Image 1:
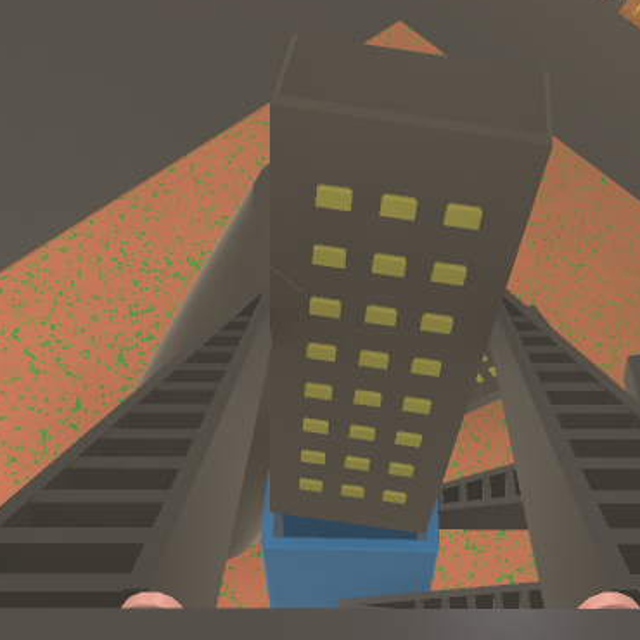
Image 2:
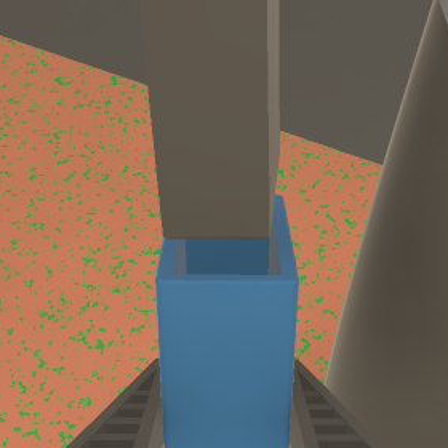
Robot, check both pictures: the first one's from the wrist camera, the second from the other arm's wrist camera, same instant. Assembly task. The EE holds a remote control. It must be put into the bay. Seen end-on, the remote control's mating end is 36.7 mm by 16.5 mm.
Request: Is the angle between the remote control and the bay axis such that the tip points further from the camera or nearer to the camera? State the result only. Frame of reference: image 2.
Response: Further
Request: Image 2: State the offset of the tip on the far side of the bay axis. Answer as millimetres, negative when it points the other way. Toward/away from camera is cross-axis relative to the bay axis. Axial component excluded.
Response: 0.0
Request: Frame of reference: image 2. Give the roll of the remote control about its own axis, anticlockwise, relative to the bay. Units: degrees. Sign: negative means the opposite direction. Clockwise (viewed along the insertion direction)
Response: -6
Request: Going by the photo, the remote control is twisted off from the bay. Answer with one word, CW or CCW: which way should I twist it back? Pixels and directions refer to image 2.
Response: CCW
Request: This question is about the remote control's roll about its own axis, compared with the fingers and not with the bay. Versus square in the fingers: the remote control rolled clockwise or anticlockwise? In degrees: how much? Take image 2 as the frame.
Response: Clockwise, 6 degrees
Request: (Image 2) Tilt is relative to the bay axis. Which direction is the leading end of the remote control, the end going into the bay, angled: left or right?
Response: right
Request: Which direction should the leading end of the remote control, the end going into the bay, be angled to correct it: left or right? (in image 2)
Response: left
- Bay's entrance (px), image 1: x=351, y=506
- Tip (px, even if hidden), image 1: x=351, y=492
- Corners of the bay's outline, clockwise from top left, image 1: x=278, y=474, x=425, y=477, x=428, y=540, x=271, y=537
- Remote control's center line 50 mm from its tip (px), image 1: x=371, y=370
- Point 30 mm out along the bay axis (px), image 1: x=353, y=437
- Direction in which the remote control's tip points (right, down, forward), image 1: [-0.10, 0.66, 0.75]
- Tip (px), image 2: x=227, y=195
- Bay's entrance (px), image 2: x=227, y=231
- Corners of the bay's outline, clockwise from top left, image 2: x=184, y=197, x=270, y=197, x=282, y=275, x=172, y=274
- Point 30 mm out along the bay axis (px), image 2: x=228, y=48
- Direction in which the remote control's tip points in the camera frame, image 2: [0.04, 0.81, 0.59]
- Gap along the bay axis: 6.5 mm
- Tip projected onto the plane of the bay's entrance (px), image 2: x=227, y=231
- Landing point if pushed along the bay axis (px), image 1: x=351, y=506
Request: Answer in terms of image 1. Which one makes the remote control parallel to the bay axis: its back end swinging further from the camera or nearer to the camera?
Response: Further
